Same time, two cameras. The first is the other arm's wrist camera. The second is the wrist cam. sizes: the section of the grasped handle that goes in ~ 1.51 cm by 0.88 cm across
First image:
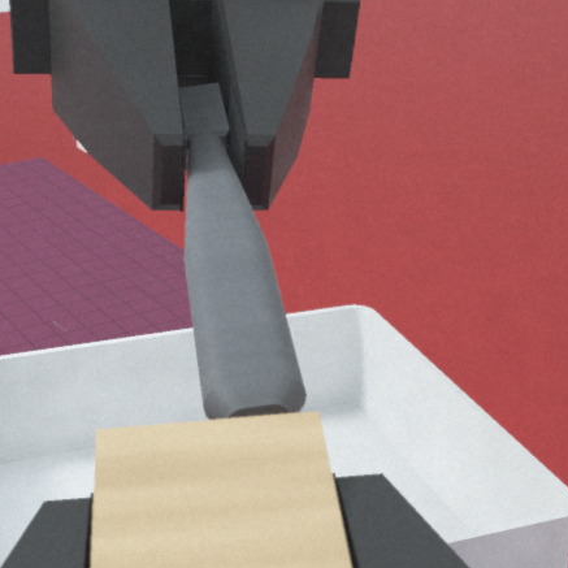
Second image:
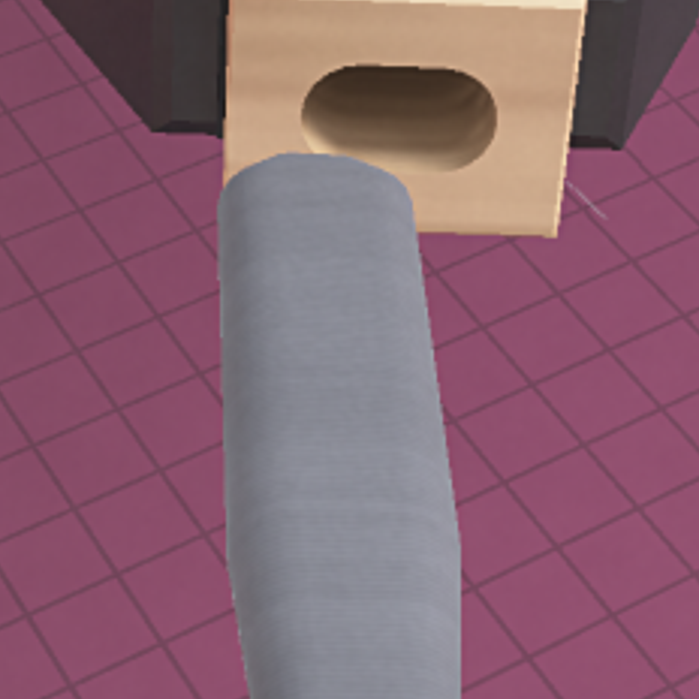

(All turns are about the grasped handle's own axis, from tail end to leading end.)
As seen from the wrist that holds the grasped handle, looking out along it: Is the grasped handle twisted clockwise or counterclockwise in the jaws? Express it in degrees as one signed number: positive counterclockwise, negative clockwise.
-9
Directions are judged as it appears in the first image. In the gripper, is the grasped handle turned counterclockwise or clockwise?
Counterclockwise
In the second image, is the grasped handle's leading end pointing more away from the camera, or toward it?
Away
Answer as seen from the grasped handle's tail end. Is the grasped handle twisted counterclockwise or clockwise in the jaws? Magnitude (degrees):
9° clockwise
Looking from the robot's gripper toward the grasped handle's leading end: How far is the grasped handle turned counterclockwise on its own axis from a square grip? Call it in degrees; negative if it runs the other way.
-9
